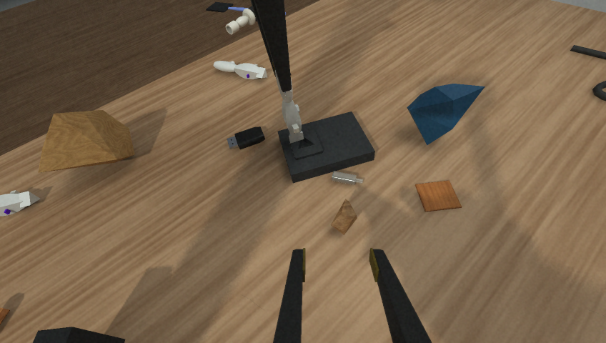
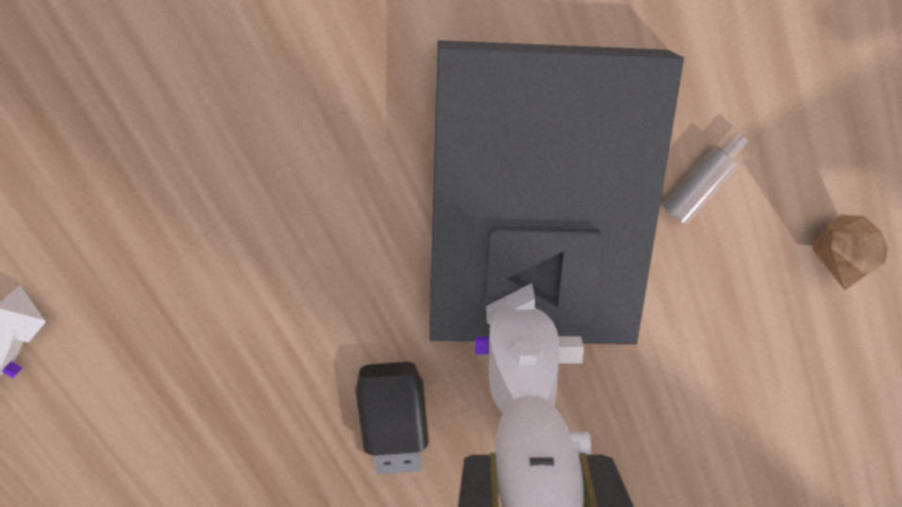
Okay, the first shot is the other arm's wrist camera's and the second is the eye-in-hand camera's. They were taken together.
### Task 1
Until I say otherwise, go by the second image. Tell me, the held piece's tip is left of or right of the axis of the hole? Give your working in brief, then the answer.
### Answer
Tip at (515, 305), hole at (542, 279)
Gap along the axis ≈ 1.9 mm
Pushed straight in, it lands at (515, 302)
Its miss has a component of 32.7 px left
Scale that way ≈ 3.82 px/mm
Offset = 32.7 / 3.82 = 8.6 mm
Answer: left
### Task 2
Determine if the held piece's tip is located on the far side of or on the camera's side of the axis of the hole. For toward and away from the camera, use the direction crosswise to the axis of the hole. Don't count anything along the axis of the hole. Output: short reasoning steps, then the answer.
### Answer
The second image: tip at (515, 305), hole at (542, 279)
The first image: tip at (296, 138), hole at (305, 143)
Let g be the gap along the axis, d the offset away from the second image's camera, and s the offset to the right in the second image
s ≈ -8.6 mm
In the second image it looks 4.4 mm out along the axis: 0.46 g + 0.89 d + 0.04 s = 4.4
In the first image it looks 5.4 mm out along the axis: 0.69 g - 0.33 d - 0.65 s = 5.4
Solving: g = 1.8 mm, d = 4.4 mm
Answer: far side
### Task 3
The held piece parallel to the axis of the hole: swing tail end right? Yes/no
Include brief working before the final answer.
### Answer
Tip at (515, 305)
50 mm back along its center line: (532, 426)
If it were straight, that would be at (542, 424)
The difference has a component of 10.6 px left
At about 5.04 px/mm, that's 10.6 / 5.04 = 2.1 mm
Its tail end leans asin(2.1 / 50) = 2° that way, so its tip points right
Answer: yes
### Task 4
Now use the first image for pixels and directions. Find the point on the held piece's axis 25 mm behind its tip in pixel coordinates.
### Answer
(291, 118)
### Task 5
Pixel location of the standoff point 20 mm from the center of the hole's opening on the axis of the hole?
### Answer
(302, 127)
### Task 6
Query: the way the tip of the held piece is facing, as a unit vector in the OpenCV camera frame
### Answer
[0.12, 0.64, 0.76]
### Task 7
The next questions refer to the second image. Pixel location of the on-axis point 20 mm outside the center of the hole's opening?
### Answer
(554, 316)
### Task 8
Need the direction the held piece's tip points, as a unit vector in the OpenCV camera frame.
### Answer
[0.00, -0.41, 0.91]
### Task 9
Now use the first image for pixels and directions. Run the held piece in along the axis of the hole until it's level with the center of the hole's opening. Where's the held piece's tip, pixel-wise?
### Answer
(296, 140)
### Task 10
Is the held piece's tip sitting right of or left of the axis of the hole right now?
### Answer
left
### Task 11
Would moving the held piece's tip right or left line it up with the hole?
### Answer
right
